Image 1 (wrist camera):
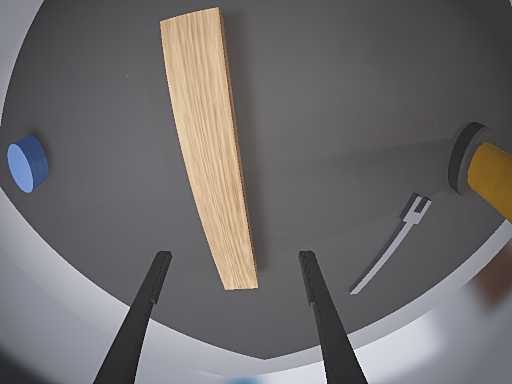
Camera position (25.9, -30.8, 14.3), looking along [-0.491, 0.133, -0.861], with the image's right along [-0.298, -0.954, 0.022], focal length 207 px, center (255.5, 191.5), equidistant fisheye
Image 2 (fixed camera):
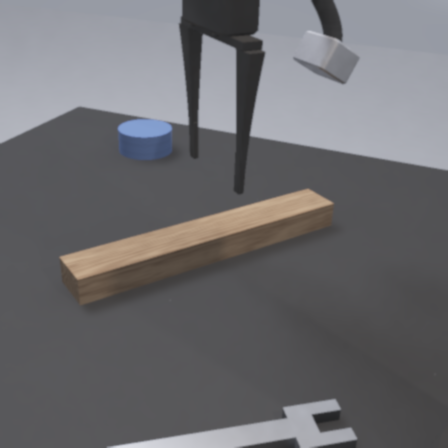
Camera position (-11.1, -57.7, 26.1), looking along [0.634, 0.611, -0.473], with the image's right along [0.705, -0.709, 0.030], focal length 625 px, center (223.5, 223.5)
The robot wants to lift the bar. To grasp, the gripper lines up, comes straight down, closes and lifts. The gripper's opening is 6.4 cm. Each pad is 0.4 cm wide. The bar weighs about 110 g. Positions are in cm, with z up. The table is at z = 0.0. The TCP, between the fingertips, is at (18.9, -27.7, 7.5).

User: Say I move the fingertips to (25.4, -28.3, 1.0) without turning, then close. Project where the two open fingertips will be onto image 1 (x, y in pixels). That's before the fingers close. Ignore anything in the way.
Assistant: (167, 106) and (265, 99)

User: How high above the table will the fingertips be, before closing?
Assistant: 1.0 cm

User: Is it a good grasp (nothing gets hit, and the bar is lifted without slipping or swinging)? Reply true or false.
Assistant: true
